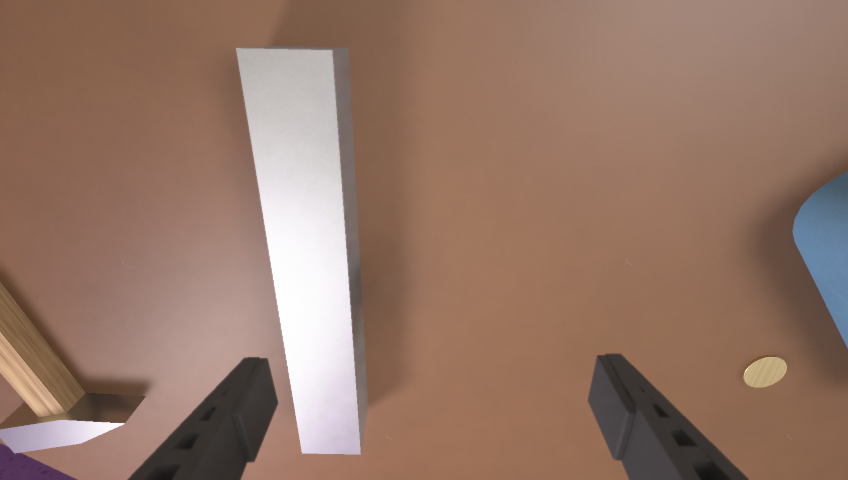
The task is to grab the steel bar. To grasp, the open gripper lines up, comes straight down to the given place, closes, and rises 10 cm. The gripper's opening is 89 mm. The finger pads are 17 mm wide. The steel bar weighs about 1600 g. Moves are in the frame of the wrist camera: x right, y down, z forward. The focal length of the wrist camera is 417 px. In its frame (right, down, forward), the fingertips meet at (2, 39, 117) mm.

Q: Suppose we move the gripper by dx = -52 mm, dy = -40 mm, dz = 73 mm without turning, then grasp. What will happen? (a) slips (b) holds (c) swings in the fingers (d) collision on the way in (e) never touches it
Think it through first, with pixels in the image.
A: Open fingertips: (217, 239) and (411, 237)
Their height above the table: 16 mm
Way in: clear.
The fingers overlap it by 16 mm from their tips.
Width at the pads: 32 mm
Once gripped, the pads press on it head-on.
Weight: about 1600 g
Center of mass: (321, 281), 23 mm horizontally from the middle of where it's gripped
That's more twist than the pads can resist.
Answer: c
